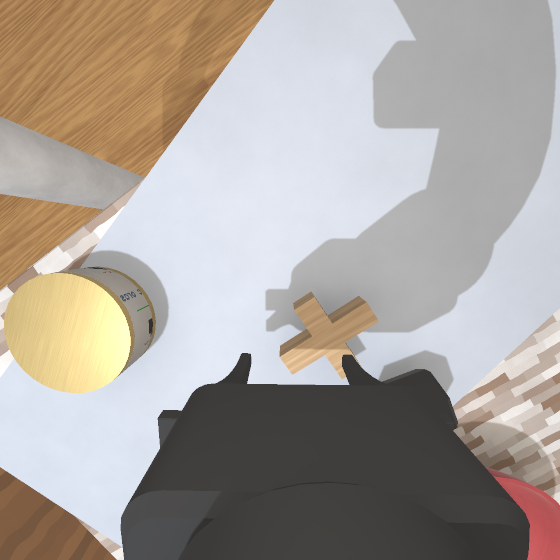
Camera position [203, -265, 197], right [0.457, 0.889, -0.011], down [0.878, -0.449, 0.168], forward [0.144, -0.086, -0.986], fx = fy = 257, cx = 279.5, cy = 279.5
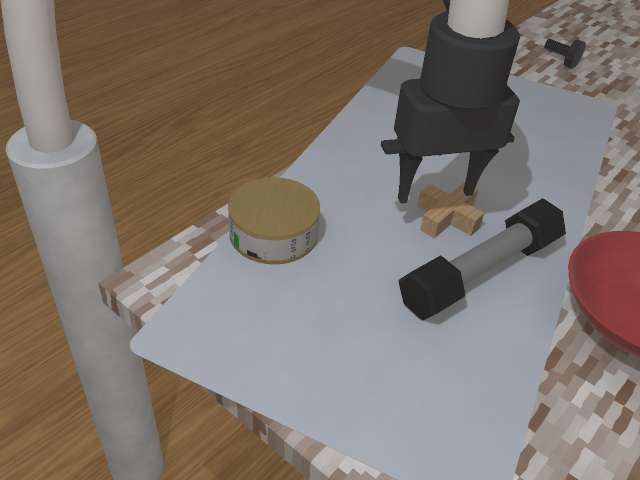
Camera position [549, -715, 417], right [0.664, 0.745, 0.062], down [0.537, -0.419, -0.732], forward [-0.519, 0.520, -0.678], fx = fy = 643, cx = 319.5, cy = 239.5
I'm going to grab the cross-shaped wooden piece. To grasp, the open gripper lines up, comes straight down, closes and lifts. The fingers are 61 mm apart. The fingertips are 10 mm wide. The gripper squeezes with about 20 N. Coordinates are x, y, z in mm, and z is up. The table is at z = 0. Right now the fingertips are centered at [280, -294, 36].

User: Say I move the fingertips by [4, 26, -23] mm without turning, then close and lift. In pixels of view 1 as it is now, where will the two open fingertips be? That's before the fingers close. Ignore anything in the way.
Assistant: [287, 334] and [367, 335]

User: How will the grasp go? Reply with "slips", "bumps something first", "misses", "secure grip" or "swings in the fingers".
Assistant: secure grip

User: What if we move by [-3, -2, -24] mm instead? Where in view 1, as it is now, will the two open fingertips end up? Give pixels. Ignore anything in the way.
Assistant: [251, 343] and [330, 344]

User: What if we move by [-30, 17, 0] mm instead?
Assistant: [253, 310] and [347, 311]

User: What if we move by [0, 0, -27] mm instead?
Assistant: [255, 343] and [334, 344]

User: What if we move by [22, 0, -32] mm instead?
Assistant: [268, 363] and [344, 364]

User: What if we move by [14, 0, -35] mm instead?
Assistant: [264, 353] and [339, 354]

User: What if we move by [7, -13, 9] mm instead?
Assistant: [237, 383] and [331, 384]
